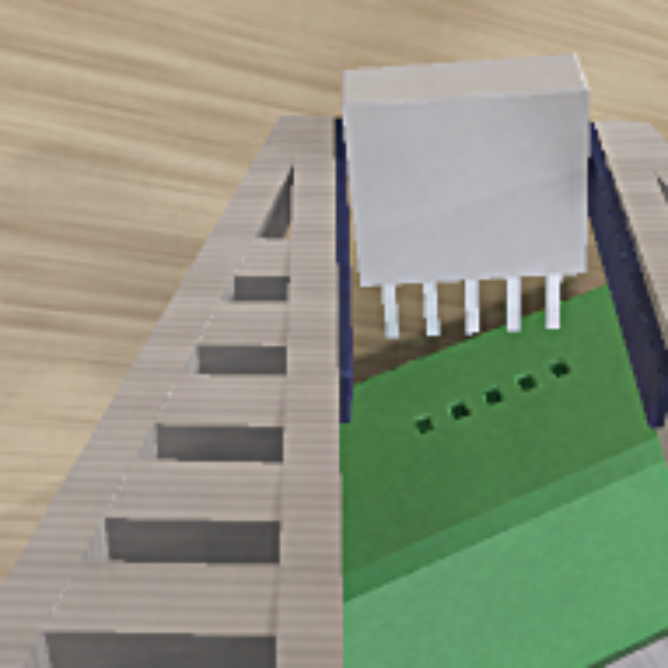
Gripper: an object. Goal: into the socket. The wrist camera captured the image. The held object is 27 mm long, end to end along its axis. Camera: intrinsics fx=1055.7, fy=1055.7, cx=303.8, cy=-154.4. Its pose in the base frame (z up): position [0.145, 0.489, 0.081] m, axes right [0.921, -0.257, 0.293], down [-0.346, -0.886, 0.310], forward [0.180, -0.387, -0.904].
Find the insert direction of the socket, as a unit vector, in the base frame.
[-0.09, -1.00, 0.00]
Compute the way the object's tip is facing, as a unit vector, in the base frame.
[-0.14, -0.99, -0.08]
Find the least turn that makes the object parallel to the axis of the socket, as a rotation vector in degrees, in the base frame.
[-4, 0, 3]
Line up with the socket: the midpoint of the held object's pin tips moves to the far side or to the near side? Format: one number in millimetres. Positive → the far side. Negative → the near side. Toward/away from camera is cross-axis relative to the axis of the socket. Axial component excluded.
+2
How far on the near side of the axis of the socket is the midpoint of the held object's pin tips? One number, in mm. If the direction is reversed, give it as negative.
+2
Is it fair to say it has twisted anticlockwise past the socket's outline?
No
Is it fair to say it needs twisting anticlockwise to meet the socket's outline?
Yes
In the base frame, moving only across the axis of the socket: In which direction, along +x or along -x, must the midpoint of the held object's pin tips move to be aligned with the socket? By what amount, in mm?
+x, 2 mm
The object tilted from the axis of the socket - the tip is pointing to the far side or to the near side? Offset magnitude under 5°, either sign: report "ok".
ok
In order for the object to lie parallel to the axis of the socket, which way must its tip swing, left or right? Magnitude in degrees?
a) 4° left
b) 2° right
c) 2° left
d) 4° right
d
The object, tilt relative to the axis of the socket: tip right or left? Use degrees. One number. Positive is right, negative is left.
-4
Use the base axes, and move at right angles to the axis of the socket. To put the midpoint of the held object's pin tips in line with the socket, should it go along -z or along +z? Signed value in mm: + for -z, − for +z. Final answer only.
+2
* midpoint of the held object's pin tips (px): x=472, y=328
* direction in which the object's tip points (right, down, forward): [0.10, 0.90, 0.43]
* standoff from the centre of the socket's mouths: 11 mm
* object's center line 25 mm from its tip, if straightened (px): x=437, y=91
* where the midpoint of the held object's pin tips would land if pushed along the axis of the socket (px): x=485, y=416
